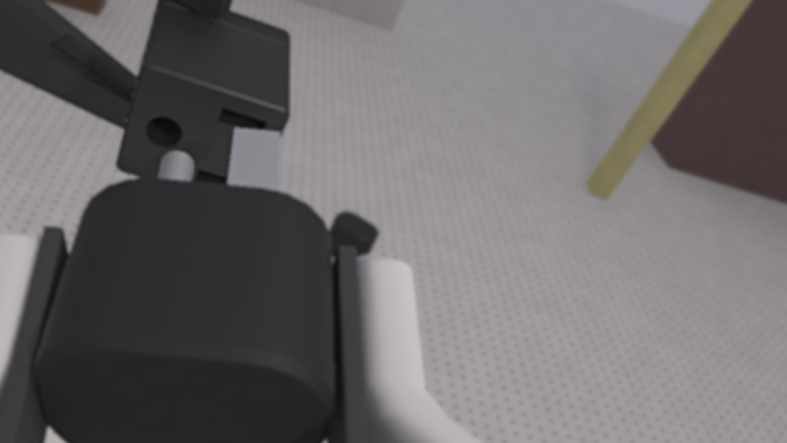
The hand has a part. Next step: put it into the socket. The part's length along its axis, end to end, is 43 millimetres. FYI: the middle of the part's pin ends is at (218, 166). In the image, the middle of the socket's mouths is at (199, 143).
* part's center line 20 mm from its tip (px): (204, 264)
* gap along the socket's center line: 11.5 mm
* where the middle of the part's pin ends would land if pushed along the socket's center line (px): (223, 119)
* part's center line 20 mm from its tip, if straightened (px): (208, 265)

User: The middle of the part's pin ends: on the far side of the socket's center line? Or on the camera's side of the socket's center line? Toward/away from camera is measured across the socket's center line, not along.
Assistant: camera's side

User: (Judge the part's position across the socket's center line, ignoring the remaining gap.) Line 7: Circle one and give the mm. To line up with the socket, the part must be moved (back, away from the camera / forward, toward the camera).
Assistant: Back, away from the camera, 5.1 mm

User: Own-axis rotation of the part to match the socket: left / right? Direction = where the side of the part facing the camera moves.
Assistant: right

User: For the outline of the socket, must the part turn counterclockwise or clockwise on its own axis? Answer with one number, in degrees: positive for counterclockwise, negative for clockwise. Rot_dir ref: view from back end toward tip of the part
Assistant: -16

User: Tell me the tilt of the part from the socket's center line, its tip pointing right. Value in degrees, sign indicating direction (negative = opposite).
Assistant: 1
